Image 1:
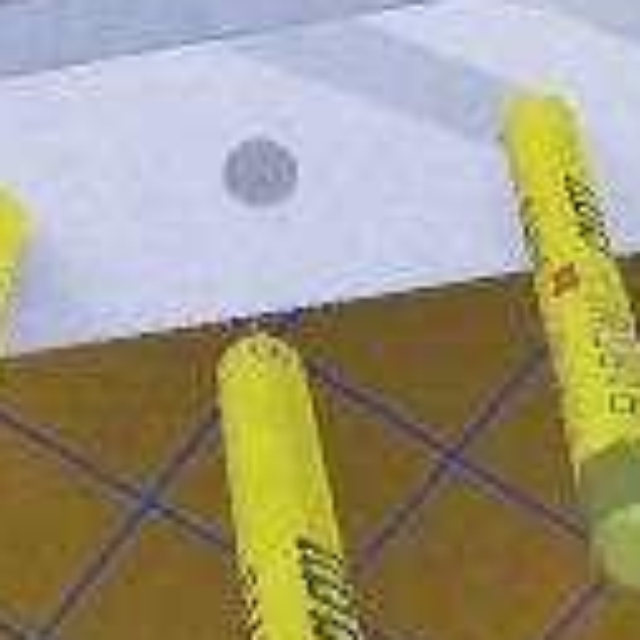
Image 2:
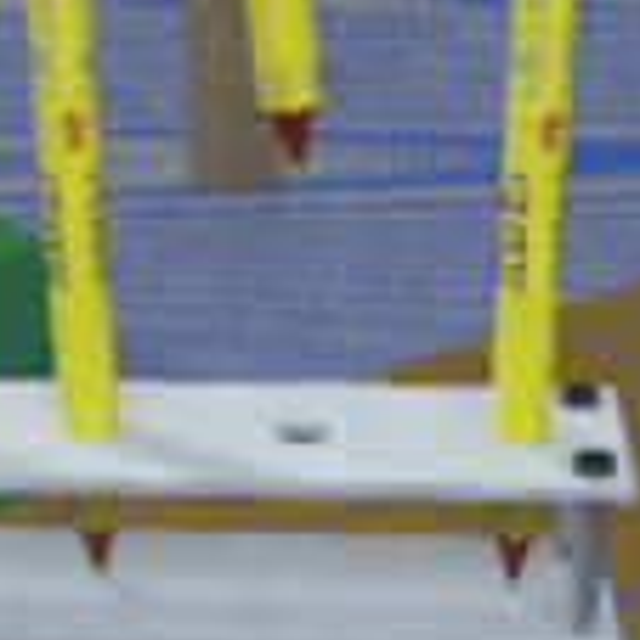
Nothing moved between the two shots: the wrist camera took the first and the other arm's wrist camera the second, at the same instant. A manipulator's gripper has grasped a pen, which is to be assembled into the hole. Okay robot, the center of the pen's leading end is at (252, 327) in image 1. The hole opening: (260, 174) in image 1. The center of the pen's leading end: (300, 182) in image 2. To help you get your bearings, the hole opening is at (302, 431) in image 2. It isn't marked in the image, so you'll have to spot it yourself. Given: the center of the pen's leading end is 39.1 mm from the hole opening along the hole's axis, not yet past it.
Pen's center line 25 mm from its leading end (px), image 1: (270, 436)
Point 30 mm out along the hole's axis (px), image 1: (254, 287)
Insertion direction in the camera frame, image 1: [0.00, -0.46, 0.89]
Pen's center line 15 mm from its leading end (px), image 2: (288, 78)
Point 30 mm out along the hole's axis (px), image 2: (301, 243)
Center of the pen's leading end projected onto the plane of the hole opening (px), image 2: (302, 431)
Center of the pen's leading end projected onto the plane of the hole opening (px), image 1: (260, 173)
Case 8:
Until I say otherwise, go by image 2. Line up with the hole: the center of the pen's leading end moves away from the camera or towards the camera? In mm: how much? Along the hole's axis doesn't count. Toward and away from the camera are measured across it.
0.0 mm
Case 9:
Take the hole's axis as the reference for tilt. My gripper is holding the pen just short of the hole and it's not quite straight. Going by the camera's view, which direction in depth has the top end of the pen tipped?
Toward the camera
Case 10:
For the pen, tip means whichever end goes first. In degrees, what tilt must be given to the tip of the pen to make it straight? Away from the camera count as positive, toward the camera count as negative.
-3°
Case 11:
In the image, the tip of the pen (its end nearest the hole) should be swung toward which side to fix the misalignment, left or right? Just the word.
left
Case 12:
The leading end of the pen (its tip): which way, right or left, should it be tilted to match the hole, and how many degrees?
Left, 6°
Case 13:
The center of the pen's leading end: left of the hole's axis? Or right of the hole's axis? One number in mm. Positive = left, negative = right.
0.0
